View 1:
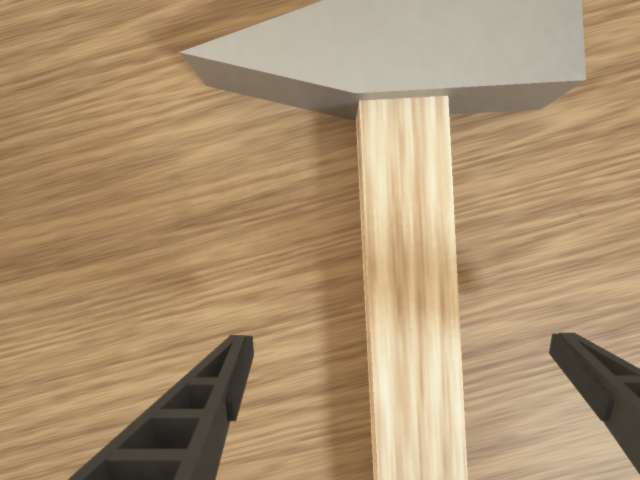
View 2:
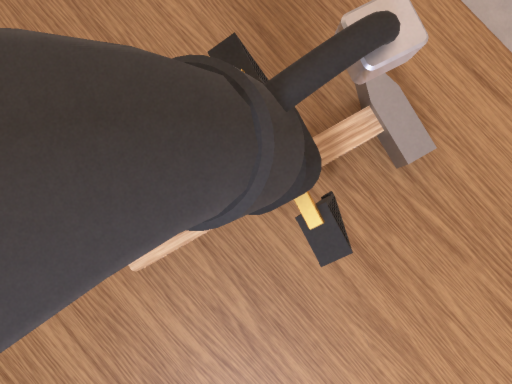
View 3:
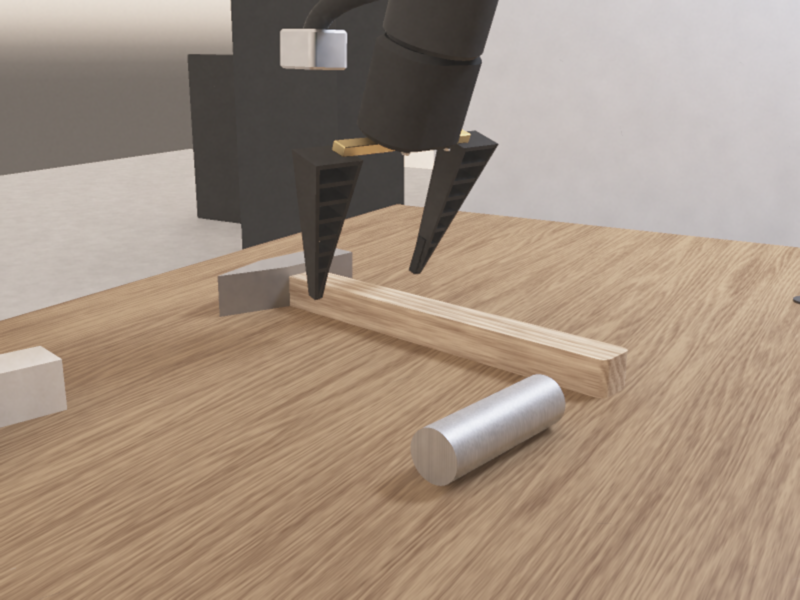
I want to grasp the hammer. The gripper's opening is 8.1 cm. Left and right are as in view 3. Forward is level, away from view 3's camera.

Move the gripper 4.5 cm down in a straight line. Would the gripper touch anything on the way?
Yes
